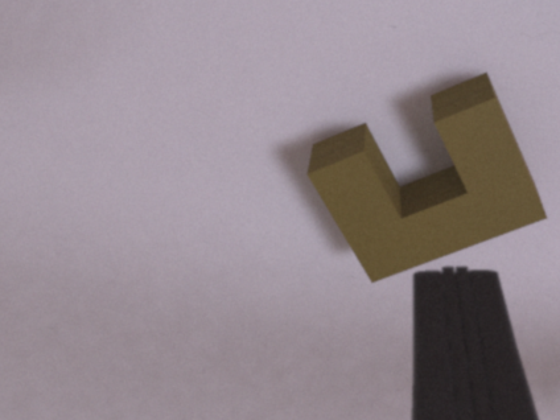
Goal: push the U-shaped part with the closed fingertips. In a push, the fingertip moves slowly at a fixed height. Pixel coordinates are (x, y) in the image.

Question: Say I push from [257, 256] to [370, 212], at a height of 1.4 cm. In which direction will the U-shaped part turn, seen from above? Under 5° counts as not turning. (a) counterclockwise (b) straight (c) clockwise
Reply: b
